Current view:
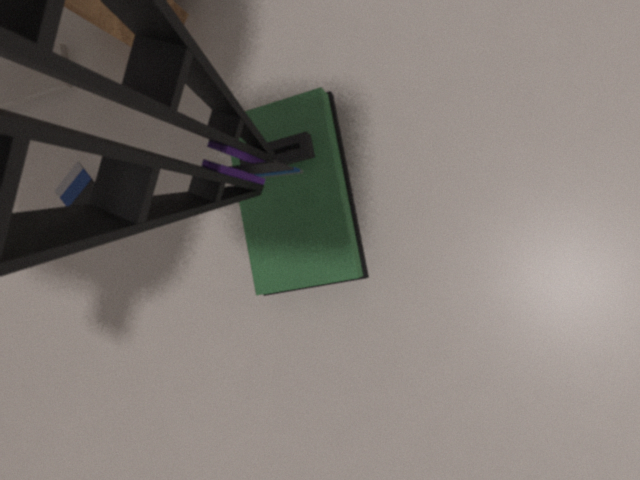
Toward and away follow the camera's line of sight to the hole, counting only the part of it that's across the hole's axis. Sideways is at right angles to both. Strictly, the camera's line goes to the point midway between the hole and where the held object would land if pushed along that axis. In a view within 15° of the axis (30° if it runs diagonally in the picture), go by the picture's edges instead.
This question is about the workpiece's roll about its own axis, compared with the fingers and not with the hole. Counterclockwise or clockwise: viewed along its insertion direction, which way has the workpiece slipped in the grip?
It has slipped counterclockwise in the grip.
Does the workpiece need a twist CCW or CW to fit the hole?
It needs a 6.8° twist CCW.
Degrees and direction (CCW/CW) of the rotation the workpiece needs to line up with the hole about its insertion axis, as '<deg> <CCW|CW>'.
6.8 CCW
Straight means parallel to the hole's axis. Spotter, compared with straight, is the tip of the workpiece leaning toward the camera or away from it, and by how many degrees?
Away from the camera, 5.4°
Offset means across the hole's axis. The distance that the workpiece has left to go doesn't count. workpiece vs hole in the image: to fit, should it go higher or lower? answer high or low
high
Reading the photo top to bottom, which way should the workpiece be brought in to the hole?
Toward the top
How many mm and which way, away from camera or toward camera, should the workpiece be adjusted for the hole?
5 mm away from the camera.
